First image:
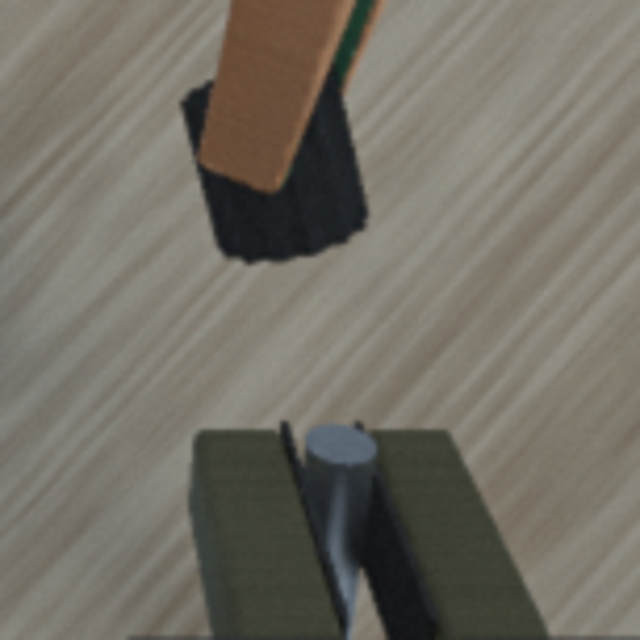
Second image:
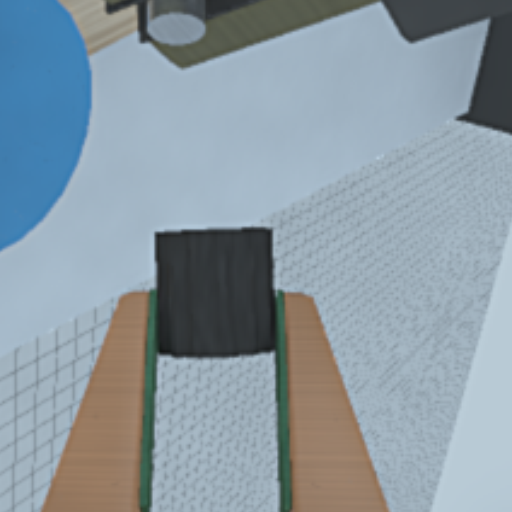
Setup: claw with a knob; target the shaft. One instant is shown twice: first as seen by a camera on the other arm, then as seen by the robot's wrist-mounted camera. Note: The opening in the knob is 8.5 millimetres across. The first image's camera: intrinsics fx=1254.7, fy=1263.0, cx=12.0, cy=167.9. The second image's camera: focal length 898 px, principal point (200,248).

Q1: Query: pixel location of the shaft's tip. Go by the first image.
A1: (340,443)

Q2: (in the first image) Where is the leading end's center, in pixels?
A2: (292,231)

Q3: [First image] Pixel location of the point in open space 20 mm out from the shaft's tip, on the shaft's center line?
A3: (359,290)

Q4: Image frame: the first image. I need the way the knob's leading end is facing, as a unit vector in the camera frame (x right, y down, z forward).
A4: [0.28, 0.93, 0.25]

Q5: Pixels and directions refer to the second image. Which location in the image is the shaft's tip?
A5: (176,29)

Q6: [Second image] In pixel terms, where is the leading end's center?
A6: (213,230)

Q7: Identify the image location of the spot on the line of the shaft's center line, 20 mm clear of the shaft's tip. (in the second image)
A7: (176,160)

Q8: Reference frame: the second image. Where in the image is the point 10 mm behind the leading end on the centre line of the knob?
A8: (215,302)

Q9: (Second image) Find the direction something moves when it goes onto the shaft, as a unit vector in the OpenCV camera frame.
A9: [-0.01, -0.95, 0.31]

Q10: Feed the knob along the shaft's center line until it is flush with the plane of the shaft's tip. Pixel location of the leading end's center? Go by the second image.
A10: (210,54)

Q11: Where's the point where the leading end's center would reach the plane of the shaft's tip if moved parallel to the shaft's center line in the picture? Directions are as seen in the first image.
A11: (271,449)

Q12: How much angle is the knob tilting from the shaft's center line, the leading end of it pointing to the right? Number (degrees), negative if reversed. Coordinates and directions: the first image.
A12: 18

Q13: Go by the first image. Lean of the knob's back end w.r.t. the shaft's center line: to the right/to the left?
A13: left

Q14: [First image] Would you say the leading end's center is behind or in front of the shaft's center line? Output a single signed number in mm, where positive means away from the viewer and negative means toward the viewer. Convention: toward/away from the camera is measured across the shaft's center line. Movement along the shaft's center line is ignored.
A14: -3.4

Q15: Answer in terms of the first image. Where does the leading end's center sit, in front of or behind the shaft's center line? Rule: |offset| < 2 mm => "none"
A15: in front

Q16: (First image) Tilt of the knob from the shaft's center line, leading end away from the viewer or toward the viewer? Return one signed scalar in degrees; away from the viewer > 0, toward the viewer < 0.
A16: -2
